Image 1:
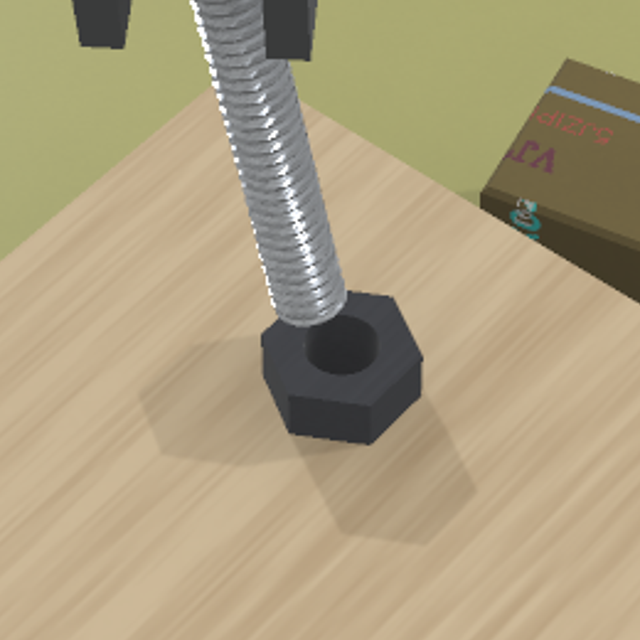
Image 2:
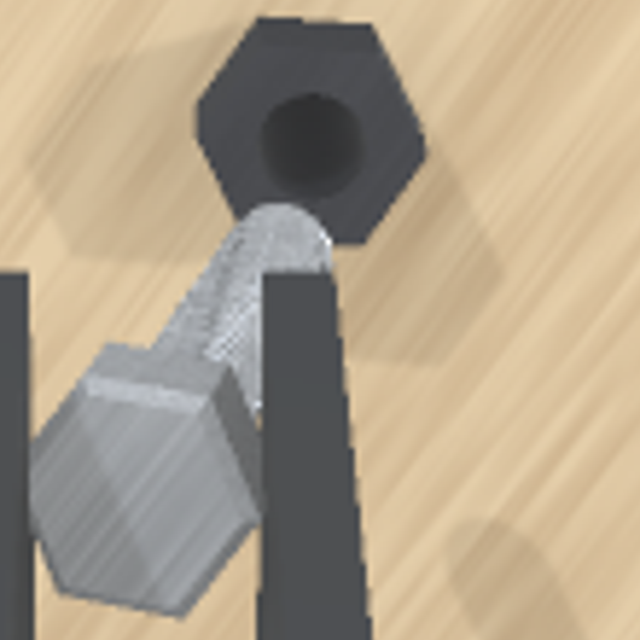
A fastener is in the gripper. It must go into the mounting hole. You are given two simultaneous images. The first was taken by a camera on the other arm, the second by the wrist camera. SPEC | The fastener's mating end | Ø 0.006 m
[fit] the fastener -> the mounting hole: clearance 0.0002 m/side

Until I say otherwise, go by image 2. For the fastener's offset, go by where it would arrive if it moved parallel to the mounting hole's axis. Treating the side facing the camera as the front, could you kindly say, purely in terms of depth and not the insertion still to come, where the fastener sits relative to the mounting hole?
Behind it
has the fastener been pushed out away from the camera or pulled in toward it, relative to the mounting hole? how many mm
pushed out away from the camera, 3 mm
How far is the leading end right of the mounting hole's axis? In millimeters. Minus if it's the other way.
-3
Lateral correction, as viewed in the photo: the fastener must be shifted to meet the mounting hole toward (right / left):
Right
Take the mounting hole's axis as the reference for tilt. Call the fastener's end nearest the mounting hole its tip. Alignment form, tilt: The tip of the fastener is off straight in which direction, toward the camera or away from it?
The tip is off straight by 9.1° away from the camera.
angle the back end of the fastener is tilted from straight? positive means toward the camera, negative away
+9.1°
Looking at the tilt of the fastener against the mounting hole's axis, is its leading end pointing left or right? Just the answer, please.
Right
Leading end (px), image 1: (310, 302)
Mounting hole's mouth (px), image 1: (341, 344)
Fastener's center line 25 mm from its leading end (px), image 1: (245, 50)
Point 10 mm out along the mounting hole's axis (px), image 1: (342, 265)
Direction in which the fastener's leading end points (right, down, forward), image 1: [0.21, 0.74, 0.64]
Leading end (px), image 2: (280, 255)
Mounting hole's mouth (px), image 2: (312, 147)
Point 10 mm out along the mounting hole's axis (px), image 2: (322, 212)
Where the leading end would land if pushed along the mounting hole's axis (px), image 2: (273, 196)
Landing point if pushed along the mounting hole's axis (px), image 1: (311, 371)
